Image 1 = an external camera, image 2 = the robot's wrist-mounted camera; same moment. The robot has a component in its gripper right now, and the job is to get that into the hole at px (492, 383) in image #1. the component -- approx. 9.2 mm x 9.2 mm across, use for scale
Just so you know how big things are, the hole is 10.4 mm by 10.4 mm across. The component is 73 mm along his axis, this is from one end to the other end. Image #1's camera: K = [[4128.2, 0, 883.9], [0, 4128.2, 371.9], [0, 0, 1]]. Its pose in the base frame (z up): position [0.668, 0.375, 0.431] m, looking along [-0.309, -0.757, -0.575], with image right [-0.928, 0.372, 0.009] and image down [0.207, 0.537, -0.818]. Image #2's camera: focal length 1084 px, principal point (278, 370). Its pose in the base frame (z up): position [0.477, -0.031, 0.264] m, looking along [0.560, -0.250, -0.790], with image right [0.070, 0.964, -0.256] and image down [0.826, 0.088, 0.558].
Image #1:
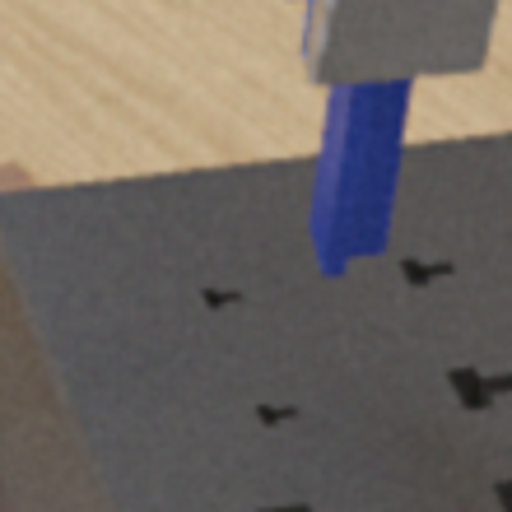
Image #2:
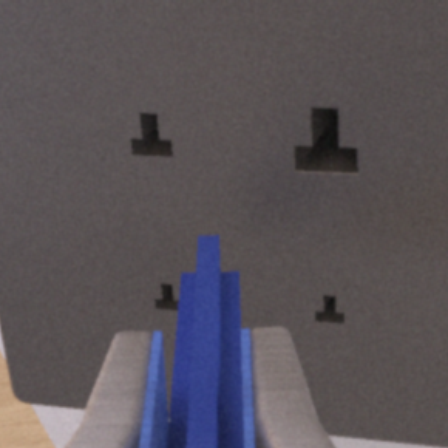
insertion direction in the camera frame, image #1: [-0.09, 0.83, 0.55]
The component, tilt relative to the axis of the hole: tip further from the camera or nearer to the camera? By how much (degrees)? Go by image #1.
17 degrees further
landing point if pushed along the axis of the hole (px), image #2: (235, 228)
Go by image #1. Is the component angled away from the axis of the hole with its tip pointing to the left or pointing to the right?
left
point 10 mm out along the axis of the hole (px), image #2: (310, 161)
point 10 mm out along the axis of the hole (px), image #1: (494, 322)
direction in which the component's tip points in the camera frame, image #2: [-0.04, -0.49, 0.87]
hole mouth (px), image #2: (325, 141)
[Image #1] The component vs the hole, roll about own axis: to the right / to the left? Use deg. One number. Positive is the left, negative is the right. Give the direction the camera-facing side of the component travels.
2
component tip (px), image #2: (209, 261)
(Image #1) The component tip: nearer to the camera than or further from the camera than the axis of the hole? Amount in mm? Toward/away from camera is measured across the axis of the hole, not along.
10 mm further
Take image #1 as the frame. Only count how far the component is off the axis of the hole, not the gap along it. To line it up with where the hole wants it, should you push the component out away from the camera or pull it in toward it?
Pull in
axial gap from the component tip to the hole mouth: 14 mm
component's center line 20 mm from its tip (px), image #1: (364, 151)
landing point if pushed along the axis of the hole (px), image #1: (347, 336)
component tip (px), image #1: (349, 250)
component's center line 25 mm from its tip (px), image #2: (207, 333)
